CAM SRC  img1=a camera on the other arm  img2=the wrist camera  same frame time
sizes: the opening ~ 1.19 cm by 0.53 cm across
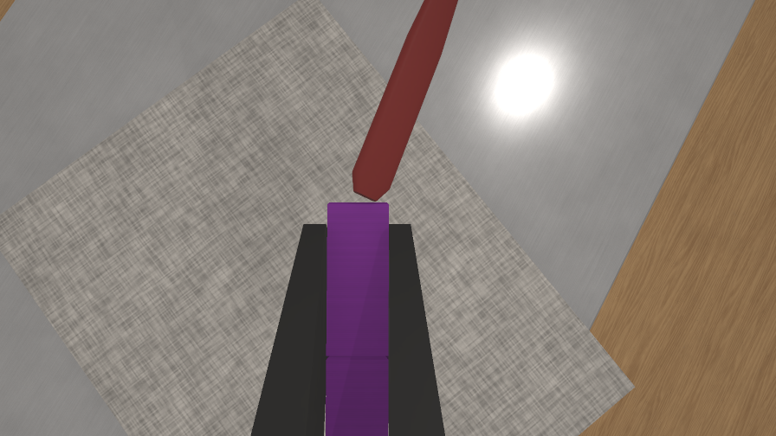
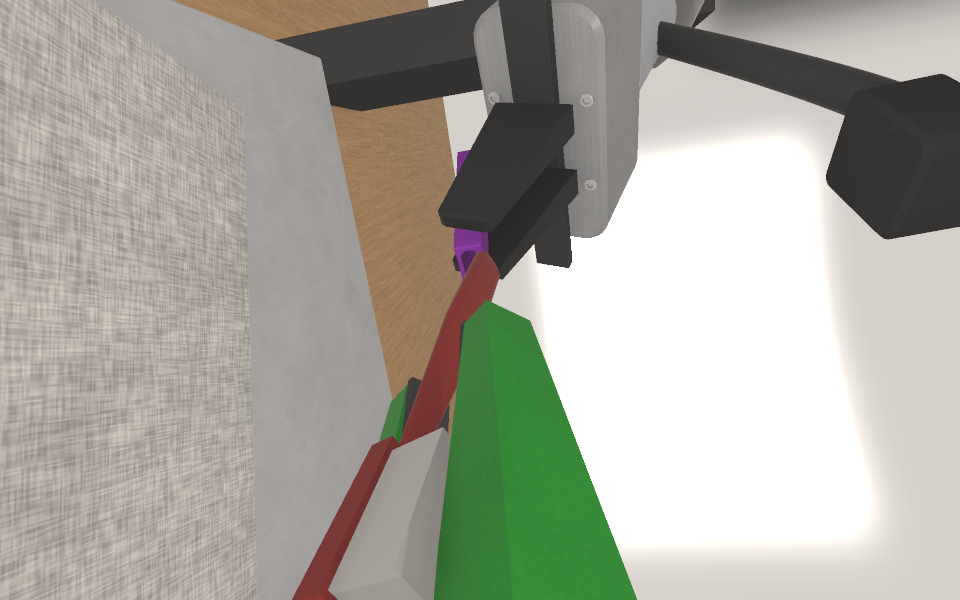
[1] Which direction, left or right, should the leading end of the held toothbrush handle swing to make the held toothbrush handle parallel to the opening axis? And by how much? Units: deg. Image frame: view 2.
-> Left, 10 degrees
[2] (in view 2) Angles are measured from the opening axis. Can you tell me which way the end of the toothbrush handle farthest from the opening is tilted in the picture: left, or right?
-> Left
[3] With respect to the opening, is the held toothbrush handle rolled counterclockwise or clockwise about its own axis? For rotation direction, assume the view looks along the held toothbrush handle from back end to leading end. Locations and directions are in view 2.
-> Counterclockwise
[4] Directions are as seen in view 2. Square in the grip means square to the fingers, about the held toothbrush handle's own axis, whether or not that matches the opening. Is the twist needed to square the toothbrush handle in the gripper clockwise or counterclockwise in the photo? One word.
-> counterclockwise
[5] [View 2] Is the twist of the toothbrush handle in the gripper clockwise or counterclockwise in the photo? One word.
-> clockwise
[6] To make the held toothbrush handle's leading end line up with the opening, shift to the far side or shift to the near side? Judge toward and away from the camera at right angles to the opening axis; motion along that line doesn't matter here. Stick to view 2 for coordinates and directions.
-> Far side
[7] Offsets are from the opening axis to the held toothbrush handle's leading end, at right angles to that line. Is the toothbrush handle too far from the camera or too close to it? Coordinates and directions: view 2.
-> Too close to the camera, by 2.6 mm.
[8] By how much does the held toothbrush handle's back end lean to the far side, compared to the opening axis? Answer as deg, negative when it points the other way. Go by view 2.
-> -19
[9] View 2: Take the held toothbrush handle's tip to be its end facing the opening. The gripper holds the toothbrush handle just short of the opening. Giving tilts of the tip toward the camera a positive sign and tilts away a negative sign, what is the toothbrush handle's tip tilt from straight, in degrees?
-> -19°
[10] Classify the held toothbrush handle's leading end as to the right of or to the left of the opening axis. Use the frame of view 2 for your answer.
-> Right
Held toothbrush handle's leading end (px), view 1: [364, 196]
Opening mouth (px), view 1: [359, 203]
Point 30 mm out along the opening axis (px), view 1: [359, 84]
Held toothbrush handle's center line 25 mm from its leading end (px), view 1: [401, 102]
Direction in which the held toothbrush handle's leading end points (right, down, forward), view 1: [-0.35, 0.92, -0.16]
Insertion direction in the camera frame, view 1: [0.00, 1.00, -0.05]
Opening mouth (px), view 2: [472, 265]
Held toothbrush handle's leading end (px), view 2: [489, 261]
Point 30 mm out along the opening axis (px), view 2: [472, 342]
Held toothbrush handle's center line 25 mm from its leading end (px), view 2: [474, 297]
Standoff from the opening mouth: 1.3 mm
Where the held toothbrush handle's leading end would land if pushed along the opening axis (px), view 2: [489, 258]
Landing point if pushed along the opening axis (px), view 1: [364, 201]
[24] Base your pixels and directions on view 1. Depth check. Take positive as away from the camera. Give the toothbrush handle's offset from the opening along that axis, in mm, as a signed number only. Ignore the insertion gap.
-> -5.5
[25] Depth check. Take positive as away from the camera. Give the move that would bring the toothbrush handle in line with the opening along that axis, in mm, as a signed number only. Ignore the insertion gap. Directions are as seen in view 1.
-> +5.5
